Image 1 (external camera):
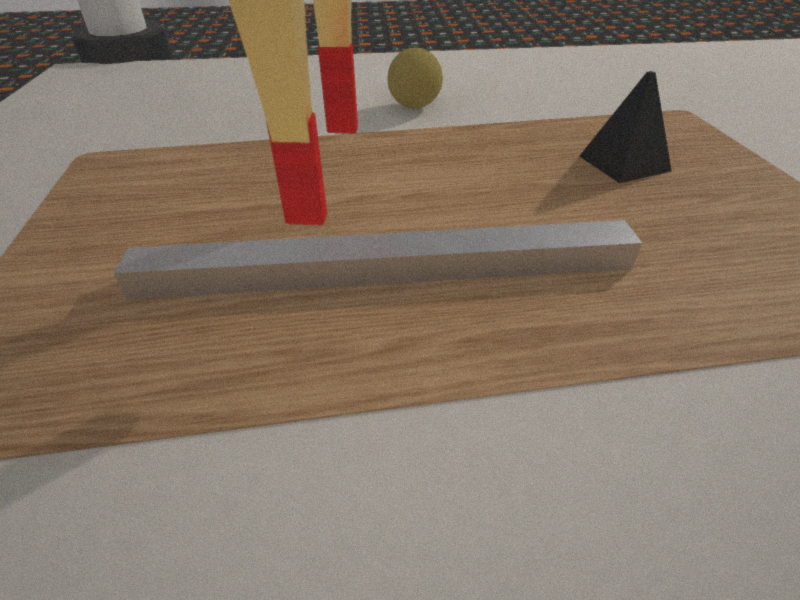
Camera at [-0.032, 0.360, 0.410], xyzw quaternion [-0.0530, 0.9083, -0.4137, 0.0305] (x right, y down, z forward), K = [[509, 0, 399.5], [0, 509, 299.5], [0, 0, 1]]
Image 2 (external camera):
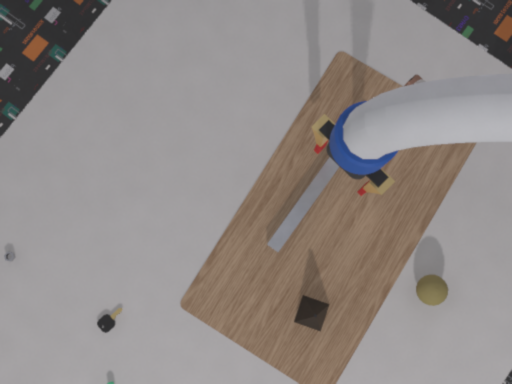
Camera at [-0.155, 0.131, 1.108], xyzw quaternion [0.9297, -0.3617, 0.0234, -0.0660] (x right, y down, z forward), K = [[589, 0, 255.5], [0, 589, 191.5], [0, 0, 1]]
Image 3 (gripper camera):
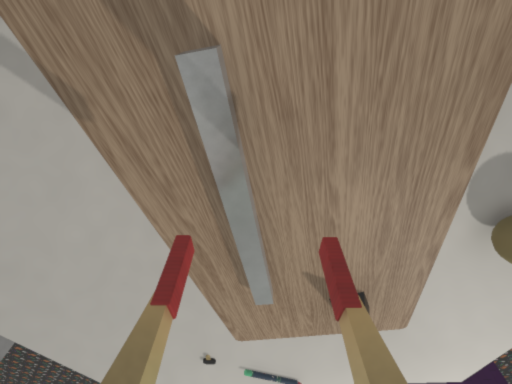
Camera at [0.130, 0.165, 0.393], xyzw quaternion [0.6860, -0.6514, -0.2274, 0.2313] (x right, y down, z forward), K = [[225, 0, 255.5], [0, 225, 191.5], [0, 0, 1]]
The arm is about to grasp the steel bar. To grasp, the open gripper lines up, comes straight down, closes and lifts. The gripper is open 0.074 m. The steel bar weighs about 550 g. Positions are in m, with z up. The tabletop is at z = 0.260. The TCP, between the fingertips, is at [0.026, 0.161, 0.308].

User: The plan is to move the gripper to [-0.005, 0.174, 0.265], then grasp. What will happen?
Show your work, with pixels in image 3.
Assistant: Open fingertips: [193, 225] and [284, 226]
Their height above the table: 0.005 m
Way in: clear.
The fingers overlap it by 0.010 m from their tips.
Width at the pads: 0.020 m
Once gripped, the pads press on it about 5° from head-on.
Weight: about 550 g
Center of mass: [244, 223], 0.005 m horizontally from the middle of where it's gripped
The pads can hold that.
Answer: It's held firmly, and lifts cleanly.

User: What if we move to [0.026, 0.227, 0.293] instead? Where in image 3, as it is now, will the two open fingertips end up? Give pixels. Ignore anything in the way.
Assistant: [93, 220] and [210, 221]

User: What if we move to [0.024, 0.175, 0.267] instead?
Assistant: [186, 199] and [287, 200]

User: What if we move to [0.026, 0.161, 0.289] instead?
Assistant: [200, 219] and [313, 220]

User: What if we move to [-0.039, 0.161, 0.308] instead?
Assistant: [203, 298] and [300, 300]

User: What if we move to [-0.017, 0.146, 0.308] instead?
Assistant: [221, 283] and [326, 285]

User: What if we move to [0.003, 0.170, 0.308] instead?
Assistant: [182, 265] and [297, 267]

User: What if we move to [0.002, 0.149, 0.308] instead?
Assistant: [214, 267] and [329, 269]
